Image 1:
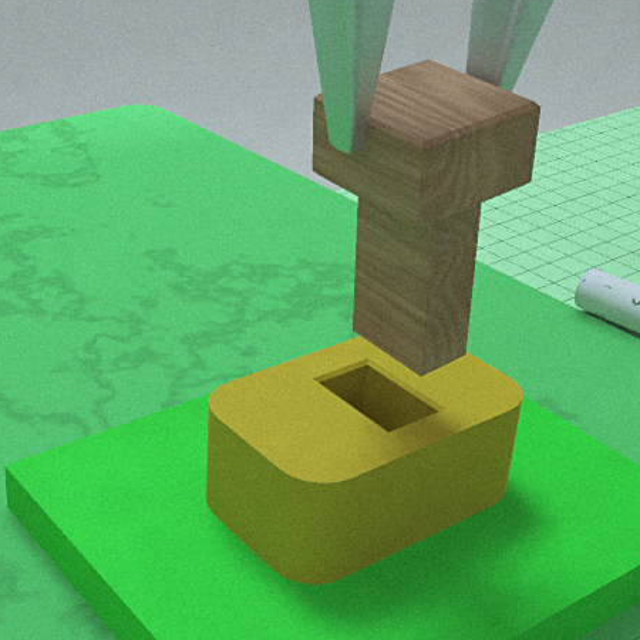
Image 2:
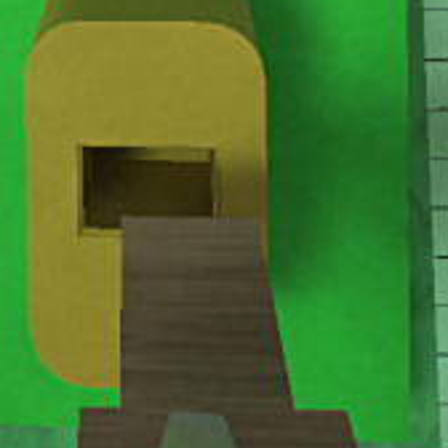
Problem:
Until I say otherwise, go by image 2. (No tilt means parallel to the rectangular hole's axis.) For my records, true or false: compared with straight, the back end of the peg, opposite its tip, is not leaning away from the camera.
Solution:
False

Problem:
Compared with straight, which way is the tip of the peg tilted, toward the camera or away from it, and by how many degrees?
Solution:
Toward the camera, 5.4°

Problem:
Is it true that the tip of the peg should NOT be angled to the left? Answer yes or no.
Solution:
yes

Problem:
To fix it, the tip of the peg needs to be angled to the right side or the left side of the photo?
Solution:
It needs to be angled to the right side.

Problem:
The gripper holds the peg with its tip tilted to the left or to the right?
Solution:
The tip is tilted to the left.

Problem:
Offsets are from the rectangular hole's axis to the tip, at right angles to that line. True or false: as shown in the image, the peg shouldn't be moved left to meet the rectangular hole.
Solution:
False
